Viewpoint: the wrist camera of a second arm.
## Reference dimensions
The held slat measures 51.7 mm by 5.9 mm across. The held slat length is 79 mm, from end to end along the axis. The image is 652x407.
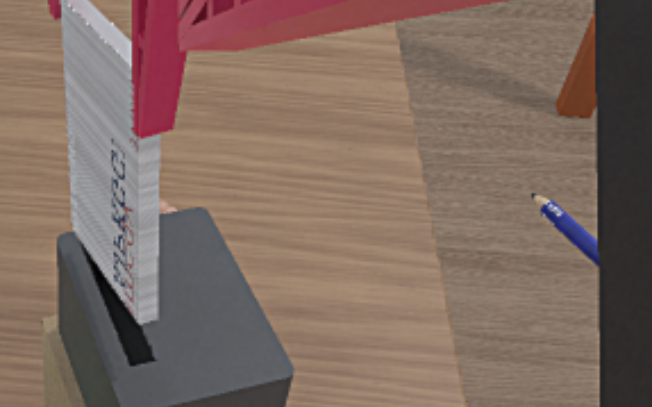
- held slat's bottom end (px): [112, 271]
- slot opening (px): [116, 298]
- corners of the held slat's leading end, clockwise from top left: [72, 229], [89, 224], [157, 319], [139, 325]
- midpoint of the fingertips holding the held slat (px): [107, 67]
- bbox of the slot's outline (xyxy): [80, 238, 155, 365]
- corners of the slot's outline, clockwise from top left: [80, 242], [103, 238], [155, 359], [130, 365]
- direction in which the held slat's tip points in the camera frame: [0.01, 0.79, 0.61]
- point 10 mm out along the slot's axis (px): [117, 276]
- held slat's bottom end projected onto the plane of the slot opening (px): [111, 296]
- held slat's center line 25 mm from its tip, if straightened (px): [114, 211]

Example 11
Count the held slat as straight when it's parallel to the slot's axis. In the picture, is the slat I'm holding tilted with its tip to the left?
No

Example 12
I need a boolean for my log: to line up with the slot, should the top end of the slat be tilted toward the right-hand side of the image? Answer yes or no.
yes

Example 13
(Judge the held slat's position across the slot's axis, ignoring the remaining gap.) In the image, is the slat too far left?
Yes

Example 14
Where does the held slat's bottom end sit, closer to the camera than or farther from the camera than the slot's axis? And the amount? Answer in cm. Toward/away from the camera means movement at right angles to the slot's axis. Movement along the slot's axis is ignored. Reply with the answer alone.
0.06 cm farther

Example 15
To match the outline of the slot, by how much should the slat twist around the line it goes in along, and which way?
Clockwise, 6.3°.

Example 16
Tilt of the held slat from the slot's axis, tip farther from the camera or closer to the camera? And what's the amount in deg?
7.8° closer

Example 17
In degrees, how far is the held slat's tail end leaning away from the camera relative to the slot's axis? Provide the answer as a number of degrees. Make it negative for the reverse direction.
7.8
